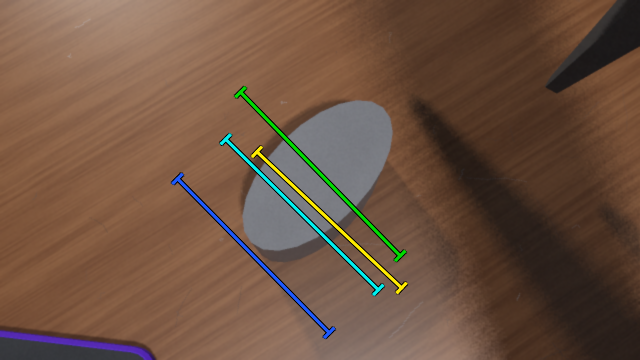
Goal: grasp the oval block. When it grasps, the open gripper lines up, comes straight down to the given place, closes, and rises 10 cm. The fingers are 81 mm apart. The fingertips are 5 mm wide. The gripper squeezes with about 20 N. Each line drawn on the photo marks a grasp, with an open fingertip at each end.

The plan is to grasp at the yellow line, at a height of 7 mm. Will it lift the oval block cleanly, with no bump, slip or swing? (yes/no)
yes
